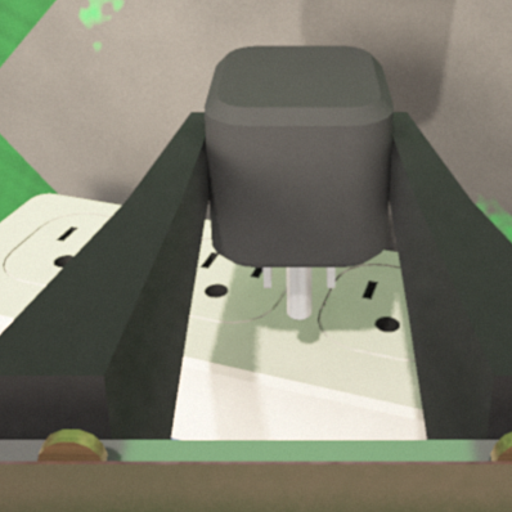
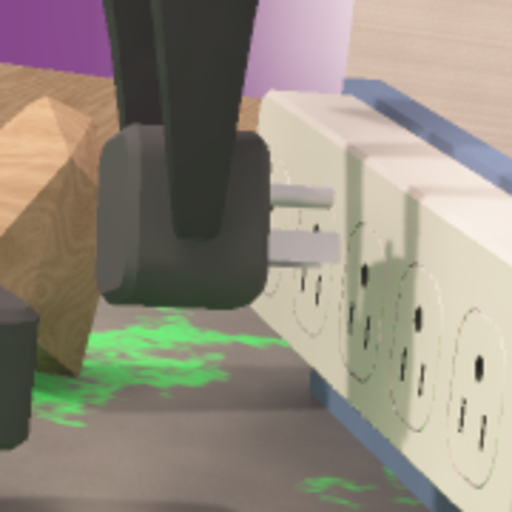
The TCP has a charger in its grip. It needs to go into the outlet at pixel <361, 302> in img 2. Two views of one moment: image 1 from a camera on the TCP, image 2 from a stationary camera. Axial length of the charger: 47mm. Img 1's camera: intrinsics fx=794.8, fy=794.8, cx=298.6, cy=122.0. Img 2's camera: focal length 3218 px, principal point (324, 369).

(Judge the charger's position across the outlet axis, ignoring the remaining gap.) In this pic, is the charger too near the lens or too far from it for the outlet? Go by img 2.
Too near
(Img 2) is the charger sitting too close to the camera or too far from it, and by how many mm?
too close to the camera, 19 mm
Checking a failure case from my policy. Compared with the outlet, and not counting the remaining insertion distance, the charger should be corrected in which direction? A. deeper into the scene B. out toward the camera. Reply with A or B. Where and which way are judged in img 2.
A
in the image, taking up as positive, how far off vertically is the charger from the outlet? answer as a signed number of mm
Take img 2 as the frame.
+16 mm
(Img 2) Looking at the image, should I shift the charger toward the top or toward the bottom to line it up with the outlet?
Shift it toward the bottom of the image.
